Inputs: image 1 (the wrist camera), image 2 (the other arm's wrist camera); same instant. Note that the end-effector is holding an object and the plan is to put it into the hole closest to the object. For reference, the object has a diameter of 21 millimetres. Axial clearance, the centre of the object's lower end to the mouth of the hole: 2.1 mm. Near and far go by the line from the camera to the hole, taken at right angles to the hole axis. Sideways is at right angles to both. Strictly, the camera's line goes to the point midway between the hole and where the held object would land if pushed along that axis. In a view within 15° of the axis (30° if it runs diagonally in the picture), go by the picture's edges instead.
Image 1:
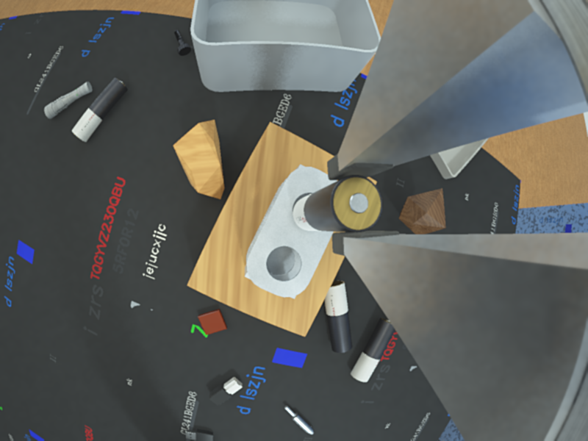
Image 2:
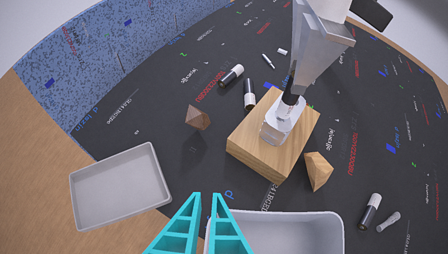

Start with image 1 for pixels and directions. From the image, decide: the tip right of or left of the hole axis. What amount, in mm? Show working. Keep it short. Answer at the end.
Tip at [309, 213], hole at [309, 210]
Gap along the axis ≈ 2.1 mm
Pushed straight in, it lands at [308, 213]
Its miss has a component of 1.2 px left
Scale that way ≈ 1.55 px/mm
Offset = 1.2 / 1.55 = 0.8 mm
Answer: 0.8 mm left

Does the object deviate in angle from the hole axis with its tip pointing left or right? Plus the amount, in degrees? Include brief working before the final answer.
Tip at [309, 213]
50 mm back along its center line: [338, 207]
If it were straight, that would be at [338, 207]
The difference has a component of 0.2 px right
At about 2.16 px/mm, that's 0.2 / 2.16 = 0.1 mm
Its tail end leans asin(0.1 / 50) = 0° that way
Answer: 0°

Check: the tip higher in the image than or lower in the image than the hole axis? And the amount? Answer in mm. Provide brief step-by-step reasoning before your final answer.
Tip at [309, 213], hole at [309, 210]
Gap along the axis ≈ 2.1 mm
Pushed straight in, it lands at [308, 213]
Its miss has a component of 3.7 px down in the image
Scale that way ≈ 1.6 px/mm
Offset = 3.7 / 1.6 = 2.3 mm
Answer: 2.3 mm lower

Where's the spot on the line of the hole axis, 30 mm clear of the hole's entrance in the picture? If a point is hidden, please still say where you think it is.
[324, 206]

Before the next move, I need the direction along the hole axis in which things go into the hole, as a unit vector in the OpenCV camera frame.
[-0.19, 0.03, 0.98]

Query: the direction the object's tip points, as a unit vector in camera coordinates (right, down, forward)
[-0.19, 0.03, 0.98]

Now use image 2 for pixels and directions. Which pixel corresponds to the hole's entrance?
[282, 115]

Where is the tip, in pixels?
[283, 113]

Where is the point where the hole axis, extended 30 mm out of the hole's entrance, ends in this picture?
[288, 101]

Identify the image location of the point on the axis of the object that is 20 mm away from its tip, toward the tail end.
[287, 104]

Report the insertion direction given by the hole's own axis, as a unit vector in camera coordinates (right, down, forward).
[-0.04, 0.55, 0.83]

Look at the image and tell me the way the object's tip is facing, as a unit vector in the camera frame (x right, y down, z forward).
[-0.04, 0.56, 0.83]

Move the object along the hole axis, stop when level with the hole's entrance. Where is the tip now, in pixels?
[282, 114]

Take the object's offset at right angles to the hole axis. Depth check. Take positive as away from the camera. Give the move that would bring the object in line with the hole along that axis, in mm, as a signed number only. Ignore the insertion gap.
-2.4

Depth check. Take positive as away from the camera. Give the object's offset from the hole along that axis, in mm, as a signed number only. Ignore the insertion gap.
+2.4
